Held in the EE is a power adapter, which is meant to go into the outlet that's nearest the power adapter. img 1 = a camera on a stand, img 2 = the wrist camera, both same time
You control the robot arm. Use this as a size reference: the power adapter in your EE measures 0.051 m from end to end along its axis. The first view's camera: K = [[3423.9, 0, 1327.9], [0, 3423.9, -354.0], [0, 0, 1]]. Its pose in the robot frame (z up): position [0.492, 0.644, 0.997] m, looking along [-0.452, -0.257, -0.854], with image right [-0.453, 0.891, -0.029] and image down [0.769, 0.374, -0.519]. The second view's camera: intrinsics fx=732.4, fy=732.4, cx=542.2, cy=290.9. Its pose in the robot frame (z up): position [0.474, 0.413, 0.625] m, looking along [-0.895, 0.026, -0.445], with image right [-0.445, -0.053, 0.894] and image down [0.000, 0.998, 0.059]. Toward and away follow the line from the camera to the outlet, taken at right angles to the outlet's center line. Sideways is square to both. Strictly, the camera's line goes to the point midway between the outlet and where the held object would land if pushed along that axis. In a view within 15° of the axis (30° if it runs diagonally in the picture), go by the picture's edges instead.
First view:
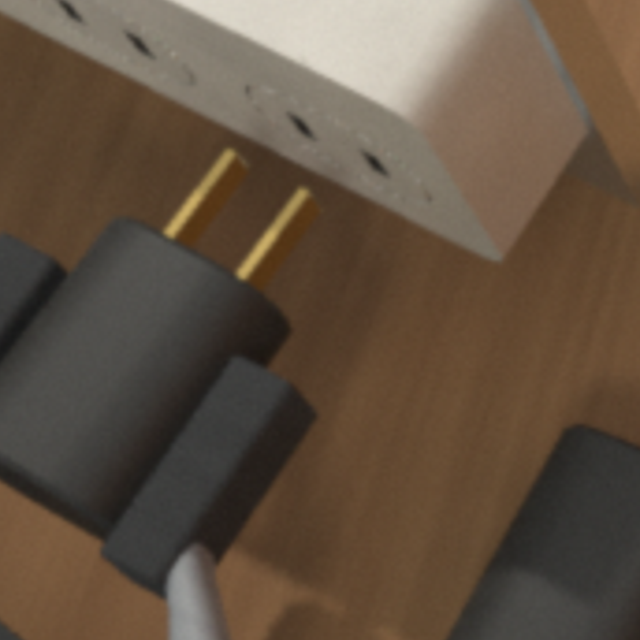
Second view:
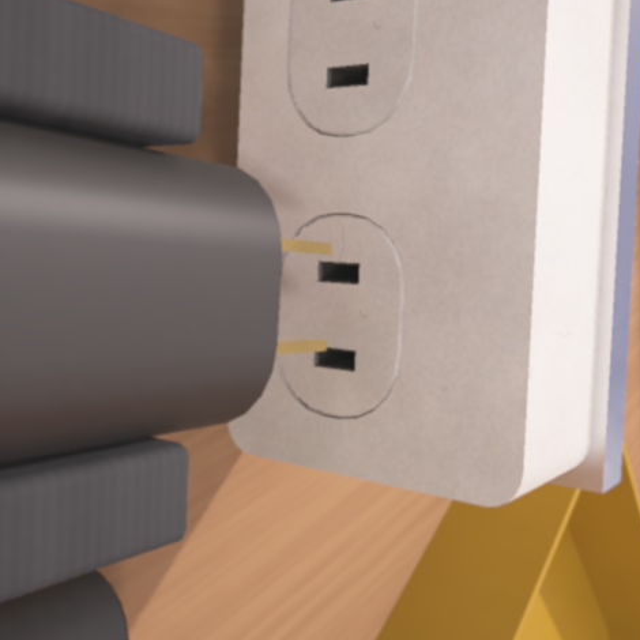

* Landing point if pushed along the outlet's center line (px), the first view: (312, 125)
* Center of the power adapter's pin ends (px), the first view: (276, 177)
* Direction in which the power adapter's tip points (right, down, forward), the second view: [0.42, 0.02, 0.91]
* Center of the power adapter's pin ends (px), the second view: (312, 295)
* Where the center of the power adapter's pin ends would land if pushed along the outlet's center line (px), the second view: (356, 295)
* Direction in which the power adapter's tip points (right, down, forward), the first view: [0.47, -0.75, 0.47]
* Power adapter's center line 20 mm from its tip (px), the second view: (184, 293)
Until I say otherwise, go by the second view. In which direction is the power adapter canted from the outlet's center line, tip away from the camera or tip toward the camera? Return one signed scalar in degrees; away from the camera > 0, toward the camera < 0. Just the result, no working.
1
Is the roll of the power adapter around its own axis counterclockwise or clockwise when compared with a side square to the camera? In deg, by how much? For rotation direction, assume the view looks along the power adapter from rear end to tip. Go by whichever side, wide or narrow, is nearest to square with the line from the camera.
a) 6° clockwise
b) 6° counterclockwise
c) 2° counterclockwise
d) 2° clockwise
d
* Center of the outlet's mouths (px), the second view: (336, 315)
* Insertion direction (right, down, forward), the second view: [0.45, 0.00, 0.90]
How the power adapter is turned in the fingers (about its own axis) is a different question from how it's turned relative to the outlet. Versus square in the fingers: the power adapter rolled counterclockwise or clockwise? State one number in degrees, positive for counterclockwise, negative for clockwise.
0
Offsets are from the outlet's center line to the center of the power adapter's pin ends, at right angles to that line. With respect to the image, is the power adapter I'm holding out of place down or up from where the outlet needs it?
up
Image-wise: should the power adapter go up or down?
Down
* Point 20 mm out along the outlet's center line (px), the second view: (223, 320)
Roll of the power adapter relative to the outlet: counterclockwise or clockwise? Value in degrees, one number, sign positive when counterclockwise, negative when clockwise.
0
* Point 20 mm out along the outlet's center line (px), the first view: (254, 265)
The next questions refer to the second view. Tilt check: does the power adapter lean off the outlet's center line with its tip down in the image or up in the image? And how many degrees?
1° down
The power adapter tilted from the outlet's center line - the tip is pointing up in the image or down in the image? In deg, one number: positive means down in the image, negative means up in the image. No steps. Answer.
1
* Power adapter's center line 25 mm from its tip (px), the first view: (163, 328)
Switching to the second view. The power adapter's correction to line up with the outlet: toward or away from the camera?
Away
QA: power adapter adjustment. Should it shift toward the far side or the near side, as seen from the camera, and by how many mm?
Far side, 3.8 mm
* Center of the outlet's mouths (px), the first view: (338, 145)
